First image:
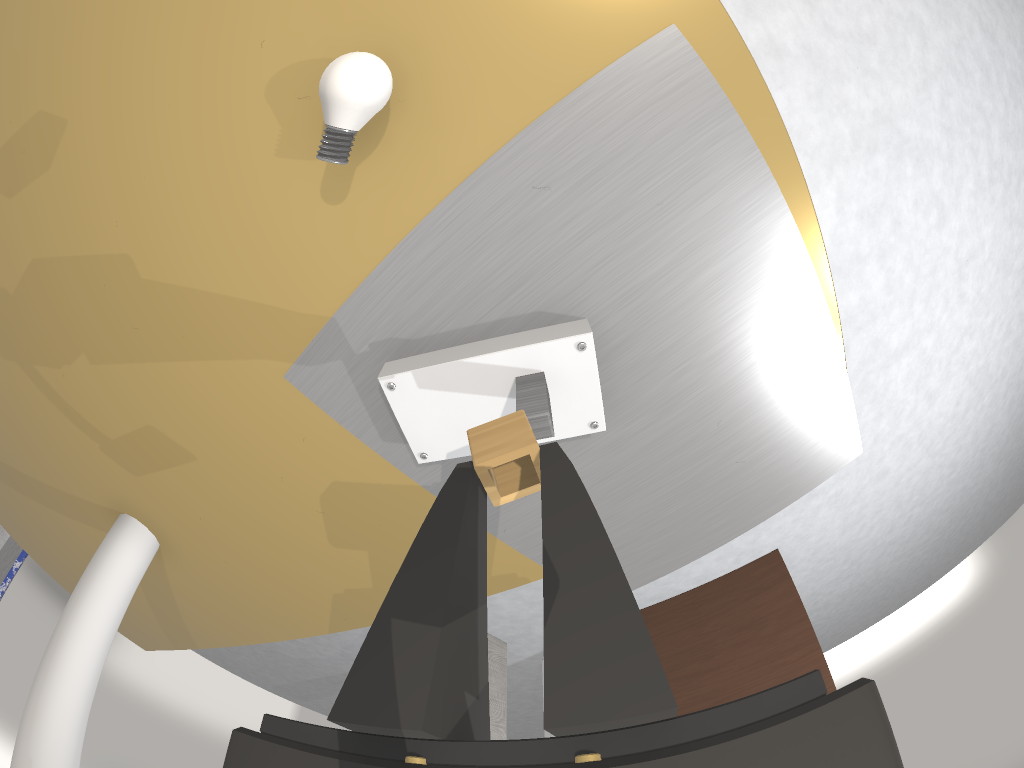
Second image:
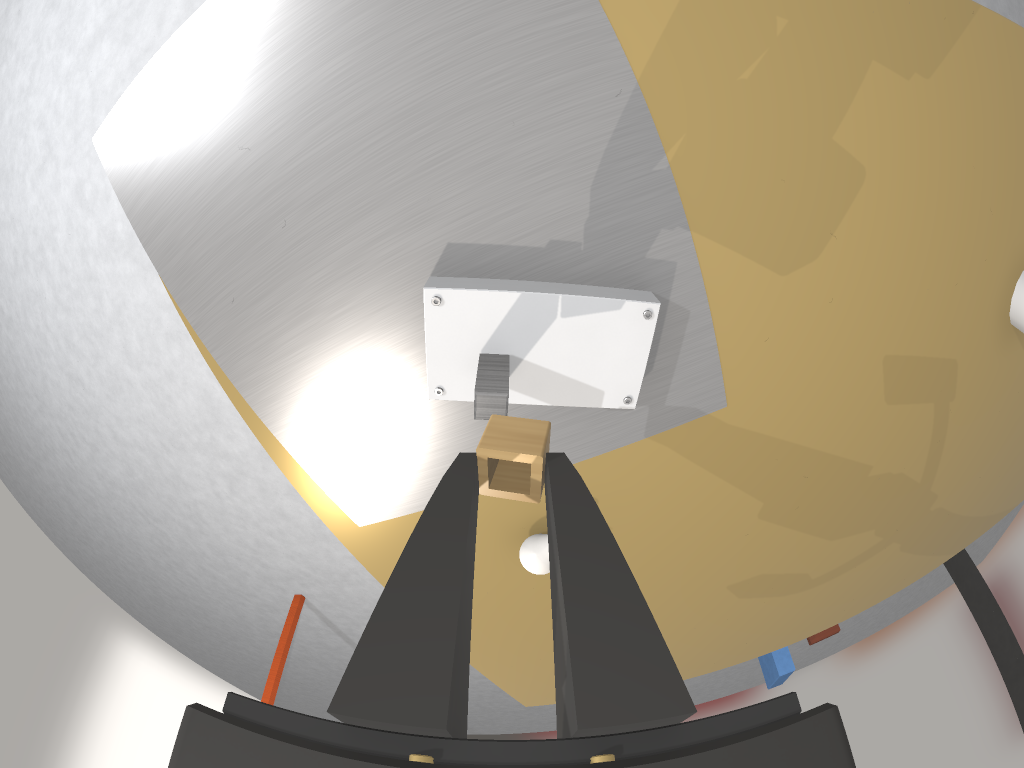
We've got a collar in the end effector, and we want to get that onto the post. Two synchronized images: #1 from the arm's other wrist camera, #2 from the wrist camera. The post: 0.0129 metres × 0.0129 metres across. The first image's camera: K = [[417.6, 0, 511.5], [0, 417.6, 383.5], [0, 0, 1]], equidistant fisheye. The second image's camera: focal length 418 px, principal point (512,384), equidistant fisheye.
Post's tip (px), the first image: (535,428)
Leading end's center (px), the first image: (503,441)
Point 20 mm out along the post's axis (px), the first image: (538,463)
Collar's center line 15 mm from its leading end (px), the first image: (512,468)
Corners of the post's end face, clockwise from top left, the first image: (518,420), (547,415), (552,436), (525,441)
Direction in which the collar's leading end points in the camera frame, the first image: [-0.21, -0.50, 0.84]
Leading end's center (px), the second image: (520,441)
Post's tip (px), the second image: (491,407)
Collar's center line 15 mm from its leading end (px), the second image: (511,468)
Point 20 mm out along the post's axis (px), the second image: (488,442)
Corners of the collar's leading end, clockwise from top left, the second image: (490,413), (551,420), (548,467), (492,459)
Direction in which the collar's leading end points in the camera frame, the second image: [0.21, -0.50, 0.84]
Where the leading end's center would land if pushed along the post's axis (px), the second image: (519,422)
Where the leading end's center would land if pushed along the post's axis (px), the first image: (504,422)

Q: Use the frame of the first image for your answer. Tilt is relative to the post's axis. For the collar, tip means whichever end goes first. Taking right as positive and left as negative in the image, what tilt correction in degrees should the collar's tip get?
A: 12.0°

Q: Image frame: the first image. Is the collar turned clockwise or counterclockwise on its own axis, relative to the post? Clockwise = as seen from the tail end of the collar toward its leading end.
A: Counterclockwise

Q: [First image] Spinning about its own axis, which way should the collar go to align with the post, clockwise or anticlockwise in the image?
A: It should go clockwise.

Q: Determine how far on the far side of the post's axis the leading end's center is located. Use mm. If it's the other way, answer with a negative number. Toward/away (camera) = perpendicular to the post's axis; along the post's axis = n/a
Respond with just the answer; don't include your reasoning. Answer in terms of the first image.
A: -4

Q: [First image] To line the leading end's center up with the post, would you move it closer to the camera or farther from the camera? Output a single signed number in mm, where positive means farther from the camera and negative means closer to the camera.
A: 4
